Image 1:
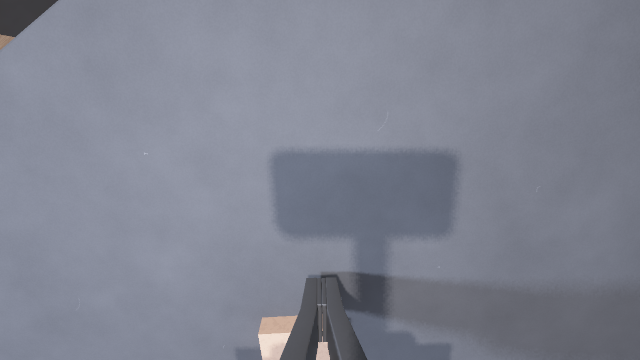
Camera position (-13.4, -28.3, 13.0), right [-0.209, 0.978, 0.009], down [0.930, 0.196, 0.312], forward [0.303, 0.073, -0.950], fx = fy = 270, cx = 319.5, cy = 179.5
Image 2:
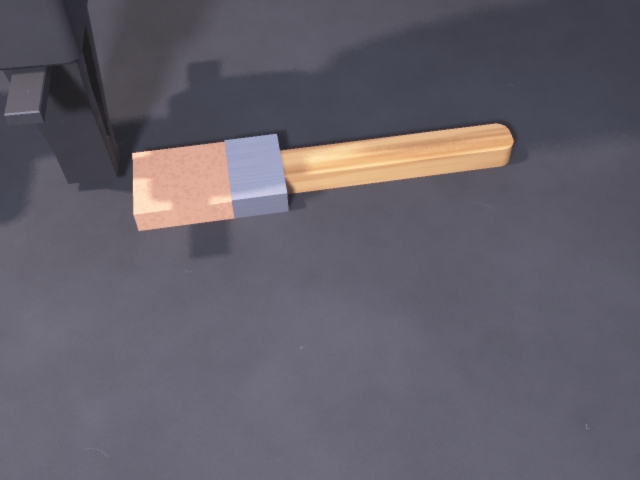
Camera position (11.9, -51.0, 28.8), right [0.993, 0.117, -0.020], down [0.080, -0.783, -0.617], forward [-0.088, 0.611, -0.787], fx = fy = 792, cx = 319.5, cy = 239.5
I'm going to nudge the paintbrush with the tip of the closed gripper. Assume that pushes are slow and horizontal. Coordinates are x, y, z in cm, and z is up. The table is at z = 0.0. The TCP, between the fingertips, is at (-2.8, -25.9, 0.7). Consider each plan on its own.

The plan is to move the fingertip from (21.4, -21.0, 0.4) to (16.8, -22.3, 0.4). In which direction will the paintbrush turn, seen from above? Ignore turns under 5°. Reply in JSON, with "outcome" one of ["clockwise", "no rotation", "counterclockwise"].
{"outcome": "no rotation"}

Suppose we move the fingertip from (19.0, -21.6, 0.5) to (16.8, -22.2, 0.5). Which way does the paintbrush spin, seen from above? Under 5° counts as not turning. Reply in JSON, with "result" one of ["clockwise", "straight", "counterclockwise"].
{"result": "straight"}

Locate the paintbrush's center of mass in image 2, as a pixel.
(292, 170)

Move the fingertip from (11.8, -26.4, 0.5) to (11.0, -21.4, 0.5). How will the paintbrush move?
It slides, and turns counterclockwise by about 25° (seen from above).

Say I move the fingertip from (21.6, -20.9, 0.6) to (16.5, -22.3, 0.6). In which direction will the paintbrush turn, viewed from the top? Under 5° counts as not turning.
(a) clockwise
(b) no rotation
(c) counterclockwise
b

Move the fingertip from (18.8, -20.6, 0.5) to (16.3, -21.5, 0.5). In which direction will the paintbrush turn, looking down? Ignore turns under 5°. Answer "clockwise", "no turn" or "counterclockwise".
no turn

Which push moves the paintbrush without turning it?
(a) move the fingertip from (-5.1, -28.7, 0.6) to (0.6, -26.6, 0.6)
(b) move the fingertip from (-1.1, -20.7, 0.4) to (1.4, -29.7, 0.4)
(a)

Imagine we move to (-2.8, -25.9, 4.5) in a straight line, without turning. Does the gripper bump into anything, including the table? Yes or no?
No

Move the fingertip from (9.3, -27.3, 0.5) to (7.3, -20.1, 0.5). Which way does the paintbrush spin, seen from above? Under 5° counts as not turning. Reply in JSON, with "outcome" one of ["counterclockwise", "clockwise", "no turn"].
{"outcome": "counterclockwise"}

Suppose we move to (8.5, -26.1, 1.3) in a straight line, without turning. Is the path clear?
No.
